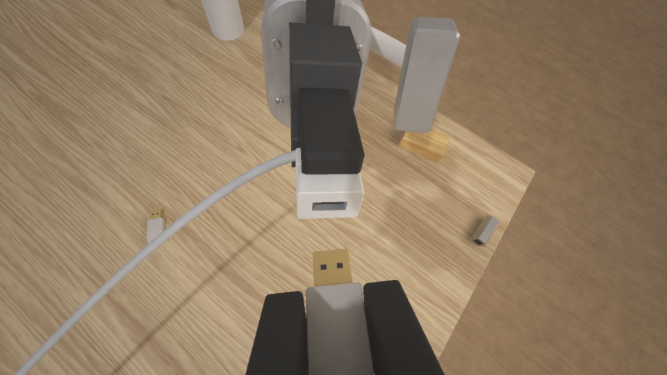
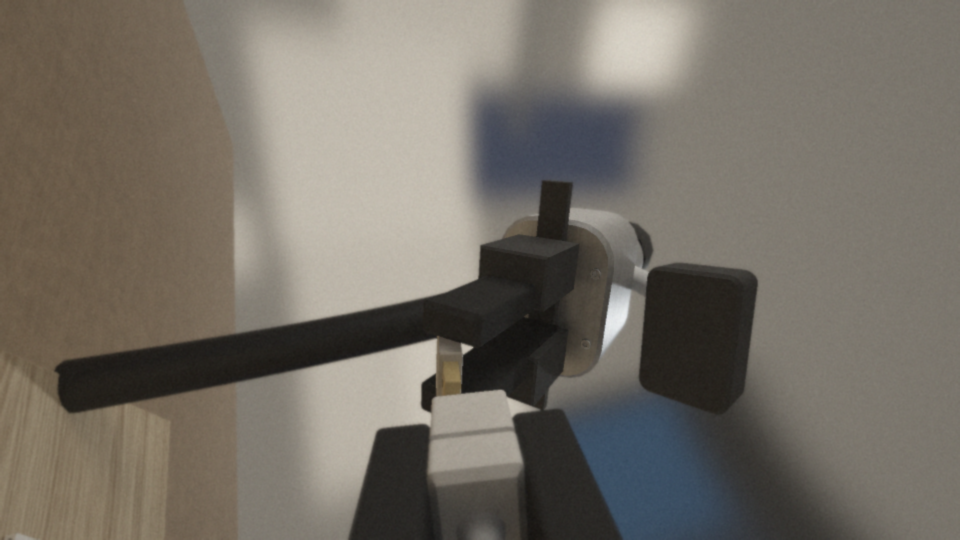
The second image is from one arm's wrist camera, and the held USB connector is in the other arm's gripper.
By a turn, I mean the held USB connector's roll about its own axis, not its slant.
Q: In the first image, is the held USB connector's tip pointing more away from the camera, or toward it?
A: away
